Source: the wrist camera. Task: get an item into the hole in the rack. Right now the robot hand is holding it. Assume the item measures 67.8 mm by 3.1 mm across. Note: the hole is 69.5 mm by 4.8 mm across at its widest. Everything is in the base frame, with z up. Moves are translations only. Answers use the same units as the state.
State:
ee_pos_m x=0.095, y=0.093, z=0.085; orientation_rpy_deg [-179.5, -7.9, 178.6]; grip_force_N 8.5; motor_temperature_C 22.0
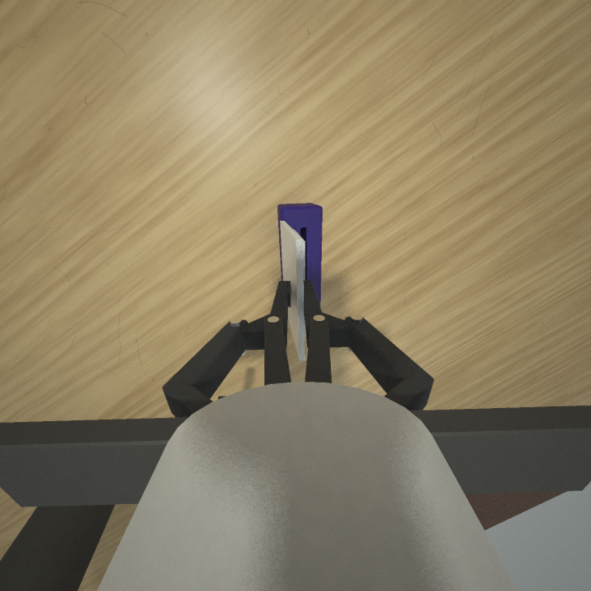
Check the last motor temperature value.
22.0 C
